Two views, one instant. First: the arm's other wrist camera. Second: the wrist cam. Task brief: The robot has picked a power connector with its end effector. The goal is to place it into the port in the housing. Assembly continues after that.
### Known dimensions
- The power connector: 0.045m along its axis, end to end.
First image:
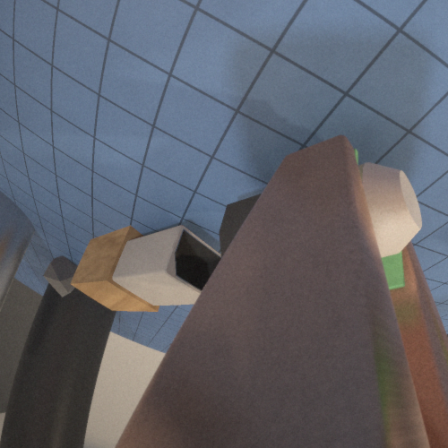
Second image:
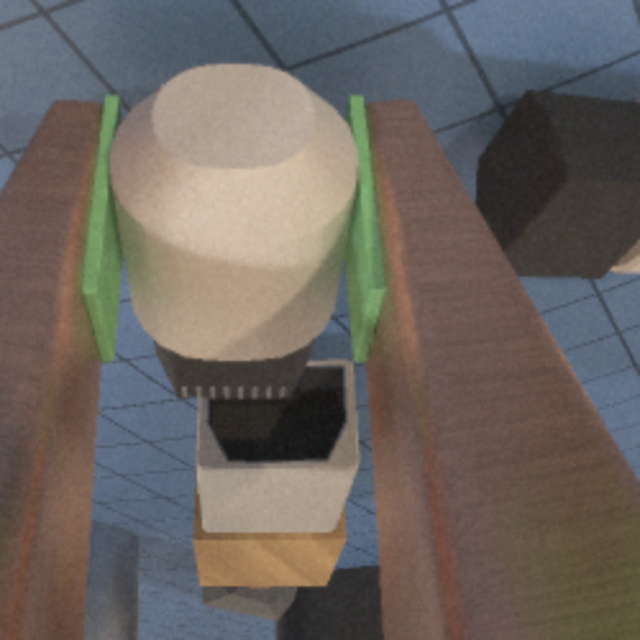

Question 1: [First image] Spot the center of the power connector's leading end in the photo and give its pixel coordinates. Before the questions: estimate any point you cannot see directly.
(242, 245)
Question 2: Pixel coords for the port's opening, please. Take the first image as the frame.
(198, 264)
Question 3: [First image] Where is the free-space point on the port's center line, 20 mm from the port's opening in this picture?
(244, 255)
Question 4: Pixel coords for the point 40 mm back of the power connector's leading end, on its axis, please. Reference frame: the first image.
(390, 206)
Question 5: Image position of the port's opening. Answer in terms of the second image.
(277, 413)
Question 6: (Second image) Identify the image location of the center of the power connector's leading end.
(233, 346)
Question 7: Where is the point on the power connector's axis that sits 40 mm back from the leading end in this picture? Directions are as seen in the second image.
(233, 147)
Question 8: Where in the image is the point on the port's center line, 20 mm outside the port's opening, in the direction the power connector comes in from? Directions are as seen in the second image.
(283, 355)
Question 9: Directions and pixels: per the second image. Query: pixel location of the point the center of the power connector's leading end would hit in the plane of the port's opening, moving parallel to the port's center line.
(233, 420)
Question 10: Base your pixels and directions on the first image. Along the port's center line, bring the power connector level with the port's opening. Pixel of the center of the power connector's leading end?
(183, 258)
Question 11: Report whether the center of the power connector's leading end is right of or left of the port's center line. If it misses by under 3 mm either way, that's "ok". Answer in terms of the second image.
left
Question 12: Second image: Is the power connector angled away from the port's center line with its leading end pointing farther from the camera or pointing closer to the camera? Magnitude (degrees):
farther, 1°
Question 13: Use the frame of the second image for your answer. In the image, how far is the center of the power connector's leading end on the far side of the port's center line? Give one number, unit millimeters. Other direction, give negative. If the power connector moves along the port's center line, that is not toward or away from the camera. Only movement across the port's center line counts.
-1.4
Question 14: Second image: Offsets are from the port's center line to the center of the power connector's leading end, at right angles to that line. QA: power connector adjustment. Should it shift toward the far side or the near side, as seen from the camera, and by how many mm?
Far side, 1.4 mm
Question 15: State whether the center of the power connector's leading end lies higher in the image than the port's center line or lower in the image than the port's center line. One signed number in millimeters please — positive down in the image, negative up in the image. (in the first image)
-2.7
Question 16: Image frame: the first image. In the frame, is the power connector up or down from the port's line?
It's up from the line in the frame.
